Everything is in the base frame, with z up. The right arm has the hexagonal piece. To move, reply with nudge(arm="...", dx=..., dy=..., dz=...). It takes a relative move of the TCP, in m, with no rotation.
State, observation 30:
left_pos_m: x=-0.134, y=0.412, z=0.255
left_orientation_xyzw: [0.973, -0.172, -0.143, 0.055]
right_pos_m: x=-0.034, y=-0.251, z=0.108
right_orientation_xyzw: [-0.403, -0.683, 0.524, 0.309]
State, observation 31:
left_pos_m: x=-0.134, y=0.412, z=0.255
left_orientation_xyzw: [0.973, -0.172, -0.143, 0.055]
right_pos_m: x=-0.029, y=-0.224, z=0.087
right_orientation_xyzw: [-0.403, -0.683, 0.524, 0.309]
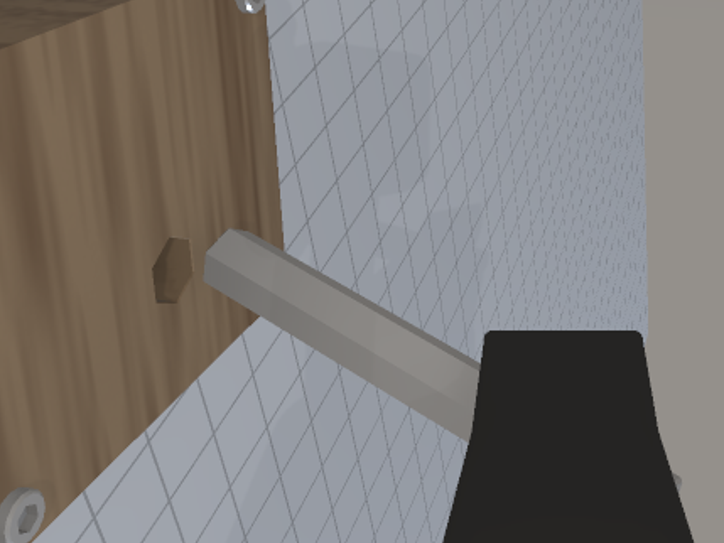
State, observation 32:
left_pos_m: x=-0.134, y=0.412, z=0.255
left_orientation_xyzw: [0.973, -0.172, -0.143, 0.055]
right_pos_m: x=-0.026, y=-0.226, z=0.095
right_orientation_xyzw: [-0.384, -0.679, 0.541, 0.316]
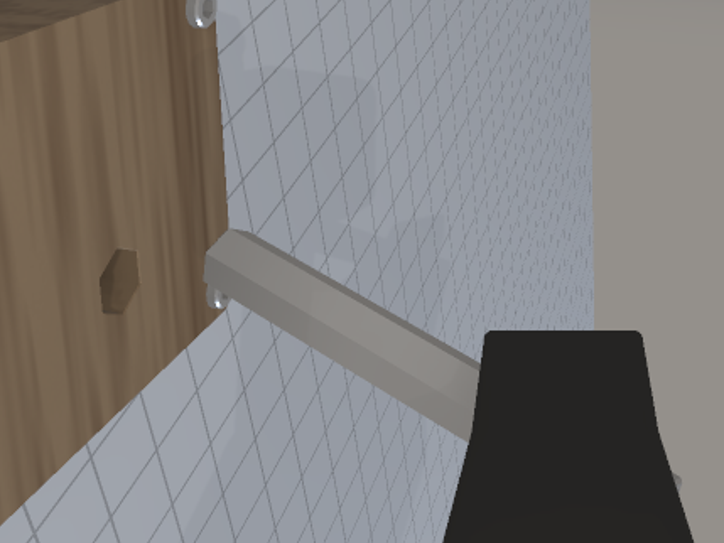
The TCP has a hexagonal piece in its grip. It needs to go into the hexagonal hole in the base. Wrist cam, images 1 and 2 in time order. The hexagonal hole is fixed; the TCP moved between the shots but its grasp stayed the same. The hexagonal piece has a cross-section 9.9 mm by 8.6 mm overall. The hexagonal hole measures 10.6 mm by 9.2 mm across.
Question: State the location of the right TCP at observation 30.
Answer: x=-0.034, y=-0.251, z=0.108
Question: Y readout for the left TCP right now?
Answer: 0.412 m
